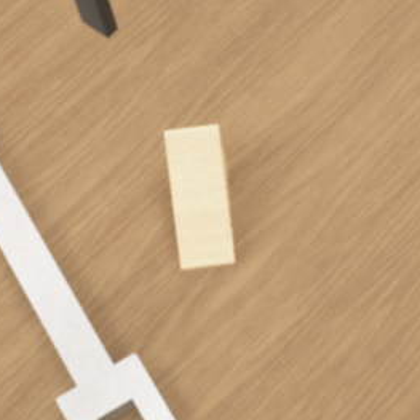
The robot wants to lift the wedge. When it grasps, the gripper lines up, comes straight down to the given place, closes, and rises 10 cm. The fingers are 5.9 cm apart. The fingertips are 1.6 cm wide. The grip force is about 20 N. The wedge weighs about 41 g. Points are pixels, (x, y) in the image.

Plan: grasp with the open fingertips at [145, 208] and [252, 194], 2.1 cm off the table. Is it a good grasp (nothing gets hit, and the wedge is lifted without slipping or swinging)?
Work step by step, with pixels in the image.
Way in: clear.
The fingers overlap it by 0.7 cm from their tips.
Width at the pads: 2.9 cm
Once gripped, the pads press on it head-on.
Weight: about 41 g
Center of mass: [200, 188], 0.8 cm horizontally from the middle of where it's gripped
The pads can hold that.
Answer: Yes.
